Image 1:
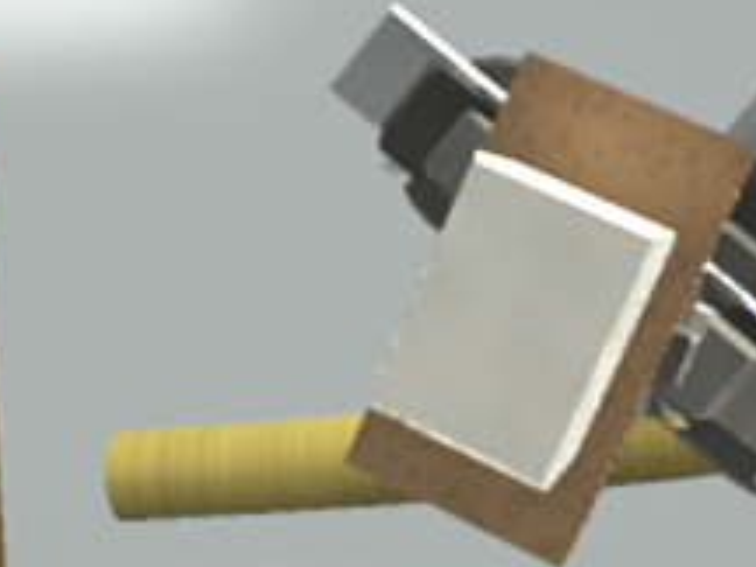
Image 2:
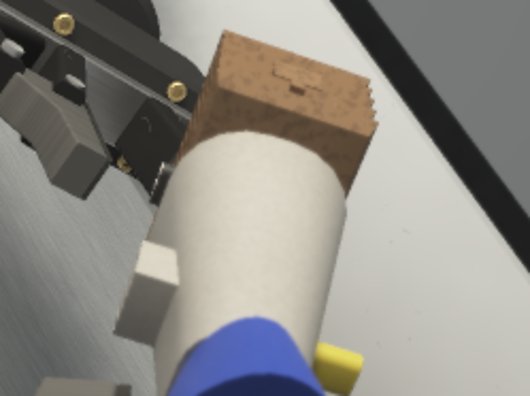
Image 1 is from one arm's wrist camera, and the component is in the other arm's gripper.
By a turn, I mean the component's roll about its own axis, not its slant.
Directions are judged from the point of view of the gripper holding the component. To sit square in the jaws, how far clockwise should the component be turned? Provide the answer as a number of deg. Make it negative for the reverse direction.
-16

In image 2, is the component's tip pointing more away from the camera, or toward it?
away

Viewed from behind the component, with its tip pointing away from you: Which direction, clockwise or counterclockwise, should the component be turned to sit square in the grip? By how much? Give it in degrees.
16 deg counterclockwise
